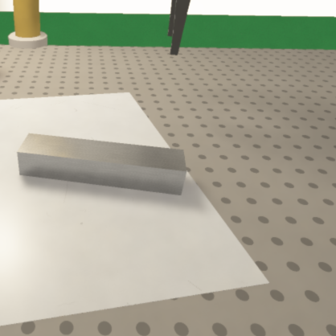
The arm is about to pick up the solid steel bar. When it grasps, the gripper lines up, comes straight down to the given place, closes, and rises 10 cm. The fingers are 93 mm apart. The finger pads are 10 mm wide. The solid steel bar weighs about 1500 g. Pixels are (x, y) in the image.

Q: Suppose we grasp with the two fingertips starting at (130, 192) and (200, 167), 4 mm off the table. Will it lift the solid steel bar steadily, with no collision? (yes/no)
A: no
